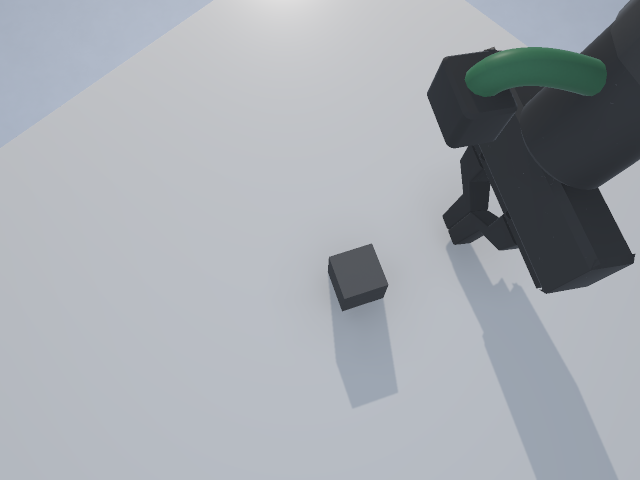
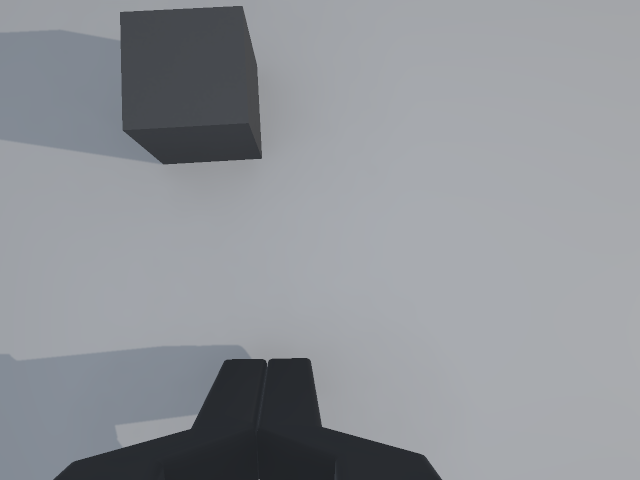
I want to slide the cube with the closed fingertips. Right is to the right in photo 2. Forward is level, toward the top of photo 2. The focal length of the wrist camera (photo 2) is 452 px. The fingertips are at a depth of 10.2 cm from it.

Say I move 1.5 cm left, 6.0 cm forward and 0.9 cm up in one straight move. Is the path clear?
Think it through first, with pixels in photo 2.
Path of the gripper's tip: [268, 385] to [200, 112]
Height above the table: 0.6 cm to 1.4 cm
After 4.9 cm, a finger hits the cube at [173, 142].
Answer: No.
